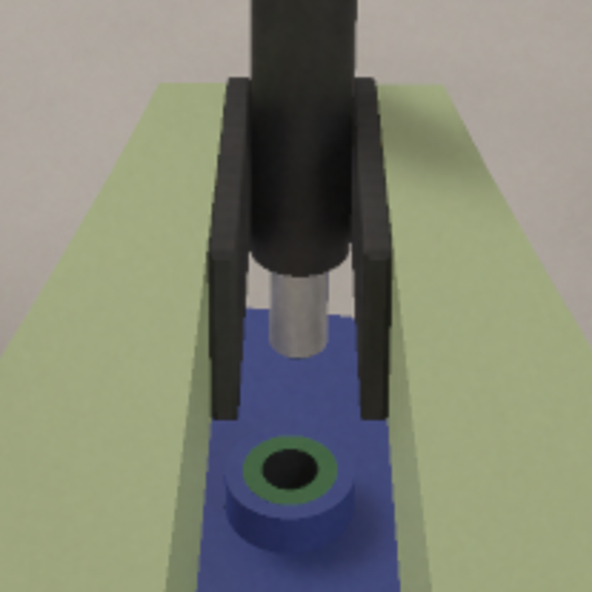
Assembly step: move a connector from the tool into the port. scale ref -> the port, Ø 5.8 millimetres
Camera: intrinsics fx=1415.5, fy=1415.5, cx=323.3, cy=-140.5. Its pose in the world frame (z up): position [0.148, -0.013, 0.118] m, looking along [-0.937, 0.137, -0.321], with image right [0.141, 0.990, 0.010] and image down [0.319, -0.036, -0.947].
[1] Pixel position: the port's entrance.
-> [290, 469]
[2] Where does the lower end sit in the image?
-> [298, 346]
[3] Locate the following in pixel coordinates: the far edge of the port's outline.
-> [290, 449]
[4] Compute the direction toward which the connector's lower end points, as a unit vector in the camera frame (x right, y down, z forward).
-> [-0.02, 0.95, 0.32]
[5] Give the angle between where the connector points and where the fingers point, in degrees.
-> 90 deg
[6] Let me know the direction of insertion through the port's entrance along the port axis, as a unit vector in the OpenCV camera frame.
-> [-0.01, 0.95, 0.32]
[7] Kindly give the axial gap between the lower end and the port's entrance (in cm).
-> 1.81 cm
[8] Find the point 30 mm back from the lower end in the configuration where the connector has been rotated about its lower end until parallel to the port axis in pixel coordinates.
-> [299, 61]
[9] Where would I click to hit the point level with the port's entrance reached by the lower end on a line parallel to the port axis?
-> [297, 499]
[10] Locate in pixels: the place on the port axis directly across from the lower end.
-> [290, 319]
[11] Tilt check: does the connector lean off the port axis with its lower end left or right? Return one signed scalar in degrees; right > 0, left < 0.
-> 0
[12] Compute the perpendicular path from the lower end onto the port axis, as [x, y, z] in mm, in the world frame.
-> [-4.1, -0.2, 0.0]
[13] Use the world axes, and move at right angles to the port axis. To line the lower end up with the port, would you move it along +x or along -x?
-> -x
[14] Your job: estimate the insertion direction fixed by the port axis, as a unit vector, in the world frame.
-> [0.00, 0.00, -1.00]
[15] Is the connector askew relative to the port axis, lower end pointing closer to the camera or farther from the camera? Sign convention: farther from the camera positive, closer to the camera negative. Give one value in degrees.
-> 0
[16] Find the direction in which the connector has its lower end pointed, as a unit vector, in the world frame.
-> [0.00, -0.01, -1.00]
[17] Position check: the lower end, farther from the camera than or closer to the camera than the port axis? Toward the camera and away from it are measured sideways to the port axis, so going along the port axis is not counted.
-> Closer
